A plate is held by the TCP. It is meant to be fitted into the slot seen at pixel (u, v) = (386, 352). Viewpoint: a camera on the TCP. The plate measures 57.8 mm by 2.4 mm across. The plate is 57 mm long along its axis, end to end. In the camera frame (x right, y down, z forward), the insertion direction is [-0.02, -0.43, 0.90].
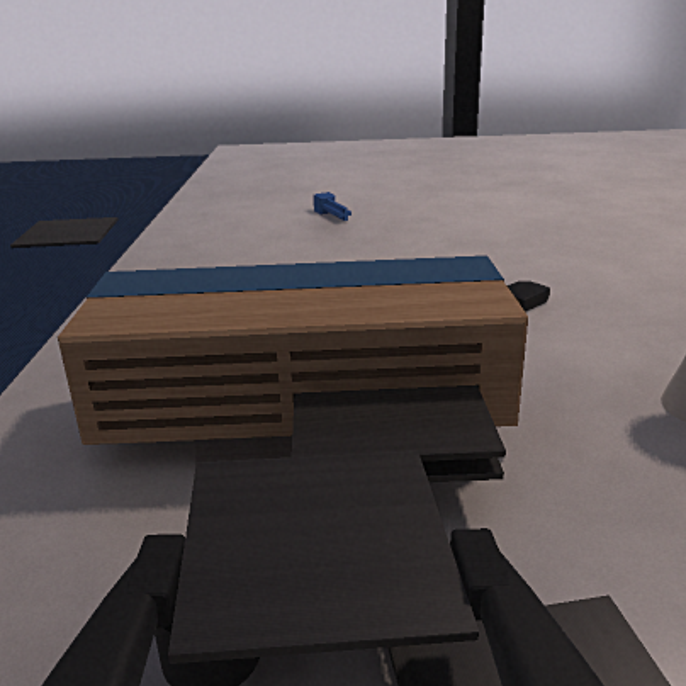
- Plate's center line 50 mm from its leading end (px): (323, 616)
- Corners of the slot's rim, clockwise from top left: (289, 351), (482, 343), (481, 352), (290, 361)

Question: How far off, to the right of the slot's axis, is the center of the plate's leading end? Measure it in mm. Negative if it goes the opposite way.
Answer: -24.6

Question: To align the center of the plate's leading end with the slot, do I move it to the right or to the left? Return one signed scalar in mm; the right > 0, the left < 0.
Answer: 24.6

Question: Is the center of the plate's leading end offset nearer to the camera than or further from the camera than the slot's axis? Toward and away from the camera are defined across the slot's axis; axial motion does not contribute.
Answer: Further

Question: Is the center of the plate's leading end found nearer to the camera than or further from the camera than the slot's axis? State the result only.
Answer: Further

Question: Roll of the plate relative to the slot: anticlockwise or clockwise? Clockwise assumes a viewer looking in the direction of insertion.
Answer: Clockwise

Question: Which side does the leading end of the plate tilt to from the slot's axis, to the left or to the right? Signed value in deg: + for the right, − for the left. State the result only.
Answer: -4

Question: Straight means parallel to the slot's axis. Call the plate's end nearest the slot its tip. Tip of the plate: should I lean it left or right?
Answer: Right.
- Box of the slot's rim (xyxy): [289, 343, 482, 361]
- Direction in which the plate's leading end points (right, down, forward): [-0.09, -0.44, 0.89]
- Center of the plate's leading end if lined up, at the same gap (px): (400, 420)
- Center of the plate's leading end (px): (308, 459)

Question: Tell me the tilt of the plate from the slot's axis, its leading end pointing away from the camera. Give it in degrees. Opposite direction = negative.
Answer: -1
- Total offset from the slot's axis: 26.4 mm
